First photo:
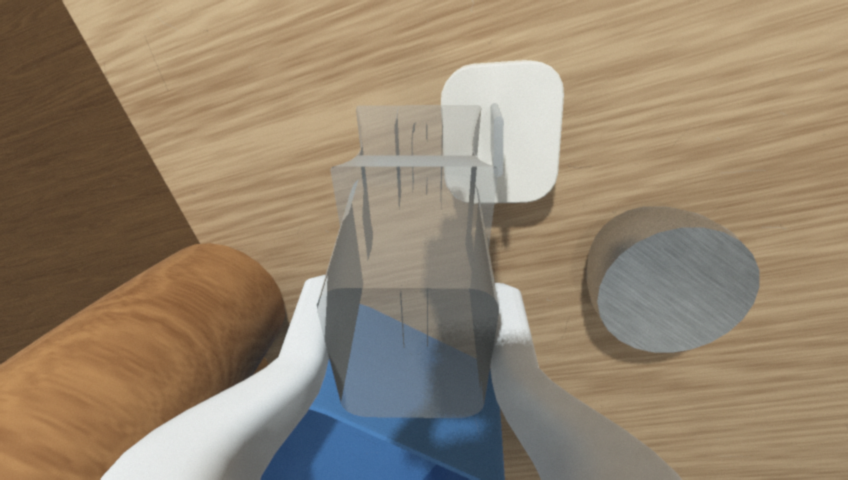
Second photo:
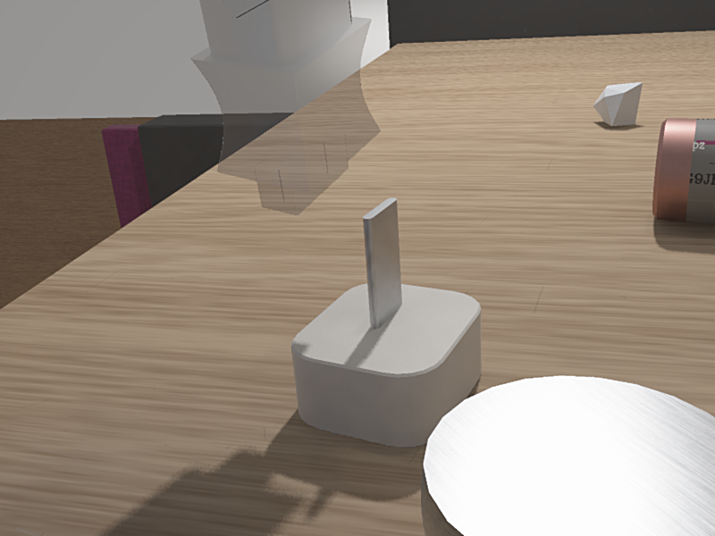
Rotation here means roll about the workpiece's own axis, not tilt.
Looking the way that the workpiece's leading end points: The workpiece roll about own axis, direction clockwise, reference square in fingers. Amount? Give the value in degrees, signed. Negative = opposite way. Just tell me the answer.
-3.3
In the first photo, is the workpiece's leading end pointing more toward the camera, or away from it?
away
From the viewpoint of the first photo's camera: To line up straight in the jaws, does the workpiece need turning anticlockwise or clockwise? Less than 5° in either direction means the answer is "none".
none
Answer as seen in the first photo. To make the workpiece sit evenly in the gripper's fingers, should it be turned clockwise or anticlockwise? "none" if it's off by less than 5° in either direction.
none
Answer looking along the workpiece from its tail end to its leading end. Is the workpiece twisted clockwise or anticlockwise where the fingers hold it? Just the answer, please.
anticlockwise
